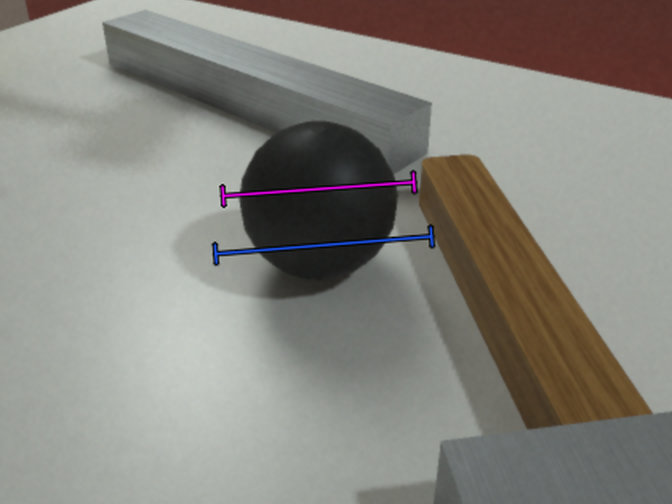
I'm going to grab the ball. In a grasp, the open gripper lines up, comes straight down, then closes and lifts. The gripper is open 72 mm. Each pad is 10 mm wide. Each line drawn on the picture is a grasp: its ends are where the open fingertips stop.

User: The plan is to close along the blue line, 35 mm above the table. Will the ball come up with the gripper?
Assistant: No.
